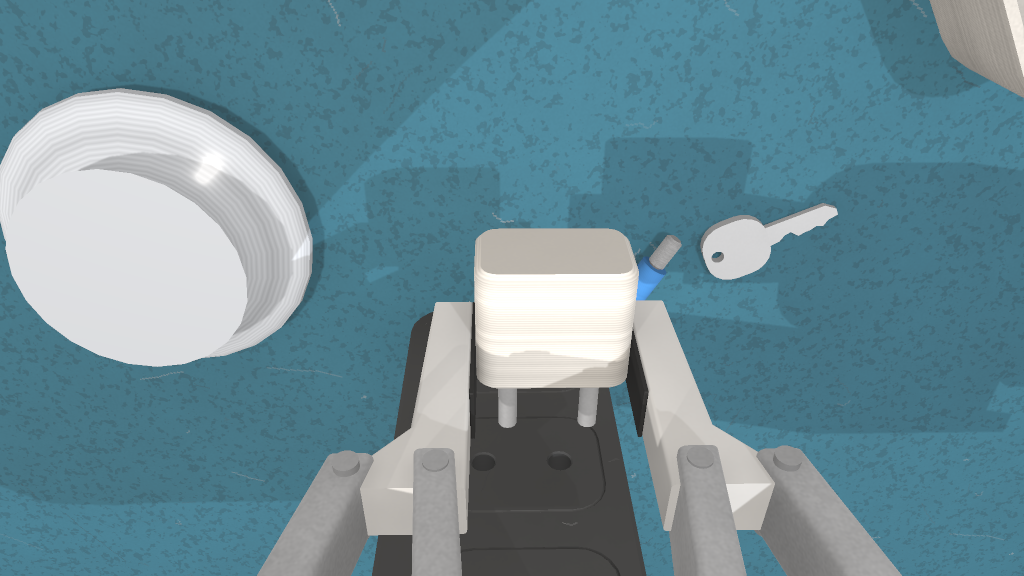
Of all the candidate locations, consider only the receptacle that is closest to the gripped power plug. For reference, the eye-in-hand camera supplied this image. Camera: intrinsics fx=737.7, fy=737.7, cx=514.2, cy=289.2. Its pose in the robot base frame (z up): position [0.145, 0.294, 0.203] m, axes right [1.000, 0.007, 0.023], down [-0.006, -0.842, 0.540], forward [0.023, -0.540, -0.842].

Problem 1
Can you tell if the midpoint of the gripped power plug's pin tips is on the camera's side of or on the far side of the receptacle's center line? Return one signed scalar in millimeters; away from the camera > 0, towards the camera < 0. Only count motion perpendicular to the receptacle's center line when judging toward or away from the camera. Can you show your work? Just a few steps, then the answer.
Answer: Tip at x=547, y=422, receptacle at x=521, y=461
Gap along the axis ≈ 12.8 mm
Pushed straight in, it lands at x=545, y=460
Its miss has a component of 0.9 px away from the camera
Scale that way ≈ 2.94 px/mm
Offset = 0.9 / 2.94 = 0.3 mm
=> 0.3

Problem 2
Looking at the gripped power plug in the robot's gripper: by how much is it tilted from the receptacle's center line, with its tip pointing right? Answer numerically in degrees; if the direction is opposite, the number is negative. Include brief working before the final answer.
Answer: Tip at x=547, y=422
30 mm back along its center line: x=551, y=320
If it were straight, that would be at x=551, y=320
The difference has a component of 0.4 px right
At about 4.59 px/mm, that's 0.4 / 4.59 = 0.1 mm
Its tail end leans asin(0.1 / 30) = 0° that way
=> 0

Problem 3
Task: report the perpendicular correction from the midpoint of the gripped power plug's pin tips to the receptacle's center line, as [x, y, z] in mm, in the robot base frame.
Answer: [-5.9, 0.0, -0.1]

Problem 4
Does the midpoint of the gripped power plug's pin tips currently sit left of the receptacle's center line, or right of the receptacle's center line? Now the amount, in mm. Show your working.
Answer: Tip at x=547, y=422, receptacle at x=521, y=461
Gap along the axis ≈ 12.8 mm
Pushed straight in, it lands at x=545, y=460
Its miss has a component of 23.7 px right
Scale that way ≈ 4.01 px/mm
Offset = 23.7 / 4.01 = 5.9 mm
=> Right, 5.9 mm

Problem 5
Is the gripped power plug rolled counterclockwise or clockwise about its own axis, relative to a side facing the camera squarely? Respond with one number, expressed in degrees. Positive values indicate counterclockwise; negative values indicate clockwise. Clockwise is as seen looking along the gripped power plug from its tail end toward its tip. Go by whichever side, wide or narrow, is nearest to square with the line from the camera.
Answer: 5

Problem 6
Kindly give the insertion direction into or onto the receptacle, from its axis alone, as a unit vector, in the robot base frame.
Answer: [0.00, -1.00, 0.00]
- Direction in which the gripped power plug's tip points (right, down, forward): [-0.01, 0.84, 0.54]
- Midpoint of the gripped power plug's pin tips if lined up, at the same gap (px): x=522, y=422
